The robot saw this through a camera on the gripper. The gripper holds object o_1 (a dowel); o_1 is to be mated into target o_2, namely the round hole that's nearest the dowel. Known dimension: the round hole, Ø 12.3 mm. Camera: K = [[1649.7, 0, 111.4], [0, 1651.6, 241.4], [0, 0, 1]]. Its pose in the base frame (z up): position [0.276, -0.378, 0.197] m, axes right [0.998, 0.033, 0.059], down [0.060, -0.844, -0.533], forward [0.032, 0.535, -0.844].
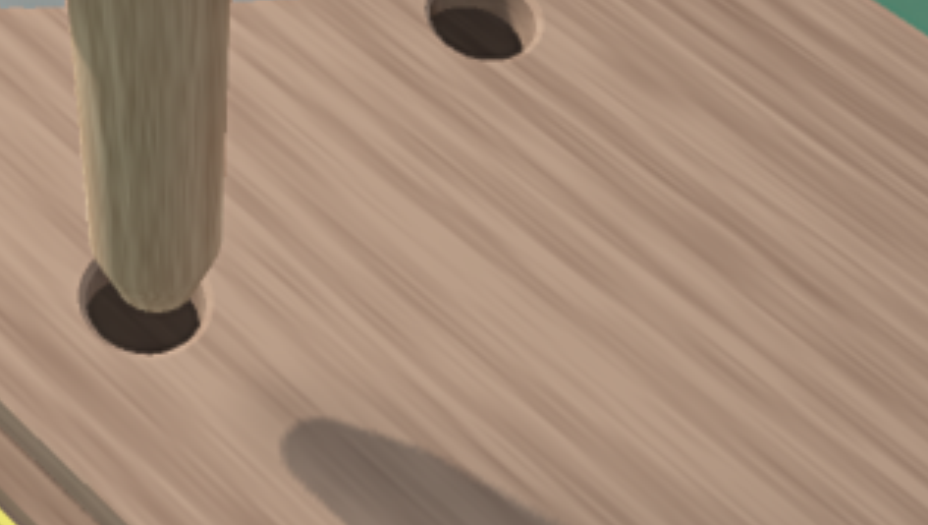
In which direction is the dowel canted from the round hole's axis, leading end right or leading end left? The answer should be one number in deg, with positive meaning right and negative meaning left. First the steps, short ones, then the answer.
Leading end at x=157, y=275
30 mm back along its center line: x=150, y=69
If it were straight, that would be at x=189, y=69
The difference has a component of 38.5 px left
At about 13.31 px/mm, that's 38.5 / 13.31 = 2.9 mm
Its tail end leans asin(2.9 / 30) = 6° that way, so its leading end points right
Answer: 6
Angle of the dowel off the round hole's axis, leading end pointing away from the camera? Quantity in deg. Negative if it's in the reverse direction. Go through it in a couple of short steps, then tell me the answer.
Leading end at x=157, y=275
30 mm back along its center line: x=150, y=69
If it were straight, that would be at x=189, y=69
The difference has a component of 4.5 px towards the camera
At about 10.47 px/mm, that's 4.5 / 10.47 = 0.4 mm
Its tail end leans asin(0.4 / 30) = 1° that way, so its leading end points away from the camera
Answer: 1
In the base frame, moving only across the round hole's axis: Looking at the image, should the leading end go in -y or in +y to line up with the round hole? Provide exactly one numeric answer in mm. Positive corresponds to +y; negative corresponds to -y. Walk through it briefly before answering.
Move right ≈ -0.7 mm, along [0.99, -0.11, 0.00]
Move away from the camera ≈ 6.7 mm, along [0.11, 0.99, 0.00]
y: -0.7 × -0.11 + 6.7 × 0.99 = 6.7 mm
Answer: 6.7
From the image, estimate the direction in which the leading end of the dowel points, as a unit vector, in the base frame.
[0.10, 0.00, -1.00]
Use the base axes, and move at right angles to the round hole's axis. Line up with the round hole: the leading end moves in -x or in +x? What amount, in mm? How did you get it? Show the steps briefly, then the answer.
Move right ≈ -0.7 mm, along [0.99, -0.11, 0.00]
Move away from the camera ≈ 6.7 mm, along [0.11, 0.99, 0.00]
x: -0.7 × 0.99 + 6.7 × 0.11 = 0.0 mm
Answer: 0.0 mm
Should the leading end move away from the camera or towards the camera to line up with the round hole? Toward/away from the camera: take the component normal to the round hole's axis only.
away
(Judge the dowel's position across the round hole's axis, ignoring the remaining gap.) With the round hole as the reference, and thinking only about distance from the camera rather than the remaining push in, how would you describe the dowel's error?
Closer to the camera than the target
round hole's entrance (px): x=146, y=297
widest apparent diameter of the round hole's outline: 122 px
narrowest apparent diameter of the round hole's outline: 104 px
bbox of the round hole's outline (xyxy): [85, 246, 206, 350]
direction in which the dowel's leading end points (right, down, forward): [0.04, 0.53, 0.84]
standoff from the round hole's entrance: 15.5 mm
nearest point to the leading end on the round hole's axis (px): x=158, y=213
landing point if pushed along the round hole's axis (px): x=144, y=356
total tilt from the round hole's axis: 6 deg
